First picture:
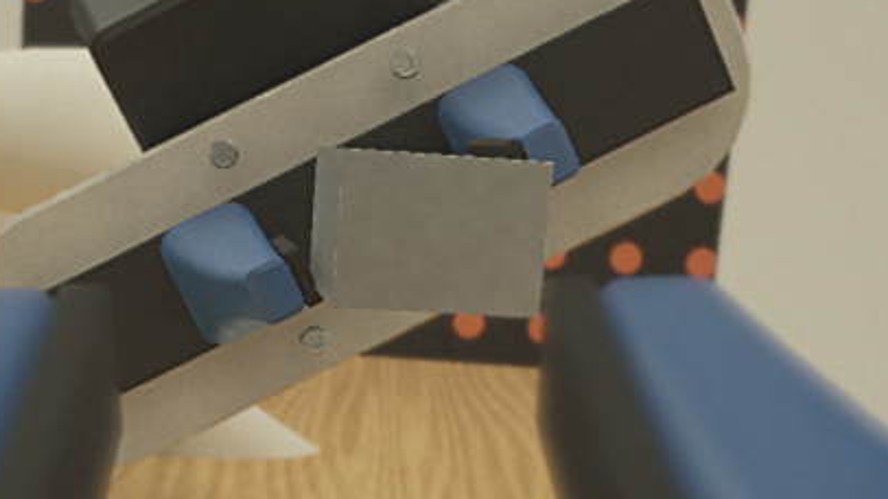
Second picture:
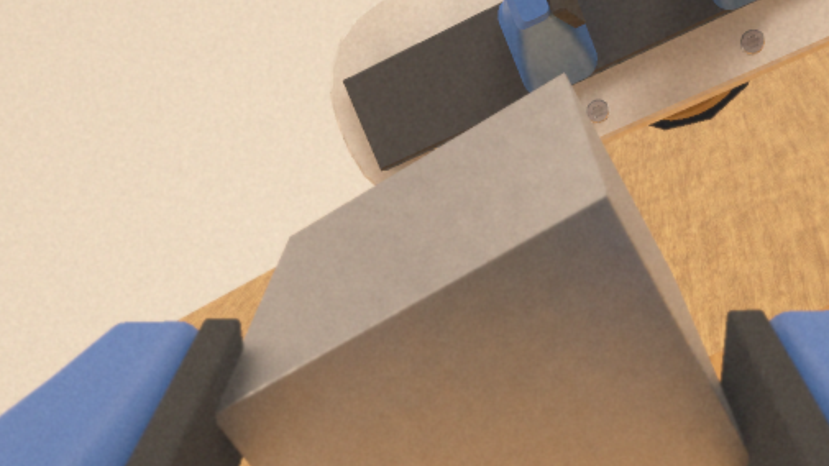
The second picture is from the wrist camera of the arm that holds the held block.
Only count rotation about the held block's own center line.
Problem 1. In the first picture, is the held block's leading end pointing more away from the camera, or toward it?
Toward

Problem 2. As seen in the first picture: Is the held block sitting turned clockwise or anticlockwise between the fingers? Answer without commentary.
Clockwise
